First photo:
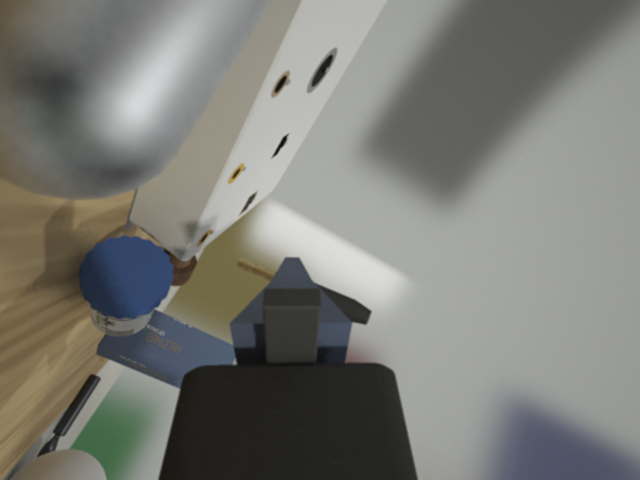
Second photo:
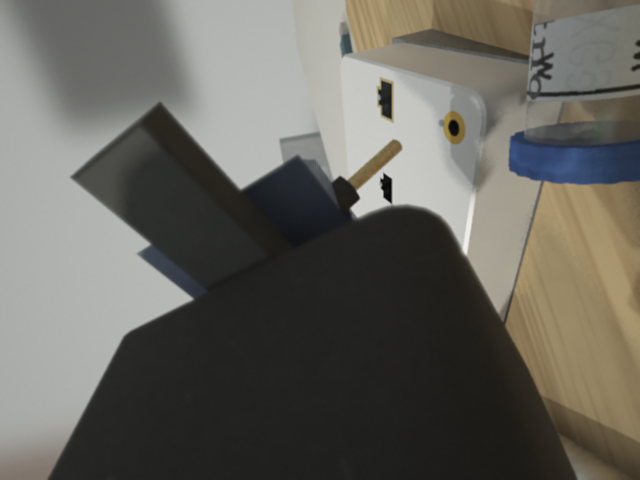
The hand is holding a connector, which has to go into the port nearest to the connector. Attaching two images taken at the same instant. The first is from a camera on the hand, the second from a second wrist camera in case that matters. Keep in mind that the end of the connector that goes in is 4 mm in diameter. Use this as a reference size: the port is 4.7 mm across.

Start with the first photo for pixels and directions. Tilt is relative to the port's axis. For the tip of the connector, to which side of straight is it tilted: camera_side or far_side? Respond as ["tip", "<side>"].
["tip", "far_side"]
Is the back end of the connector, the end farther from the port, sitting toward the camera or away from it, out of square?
Toward the camera
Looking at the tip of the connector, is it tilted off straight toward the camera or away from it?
Away
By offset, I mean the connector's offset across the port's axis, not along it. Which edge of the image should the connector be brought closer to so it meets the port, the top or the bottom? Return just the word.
bottom
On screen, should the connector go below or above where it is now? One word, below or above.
below
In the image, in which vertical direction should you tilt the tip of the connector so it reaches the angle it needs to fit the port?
Up
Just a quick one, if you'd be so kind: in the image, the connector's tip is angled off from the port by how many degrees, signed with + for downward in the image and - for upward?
+12.4°
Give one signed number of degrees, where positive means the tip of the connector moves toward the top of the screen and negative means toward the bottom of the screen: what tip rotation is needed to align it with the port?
12.4
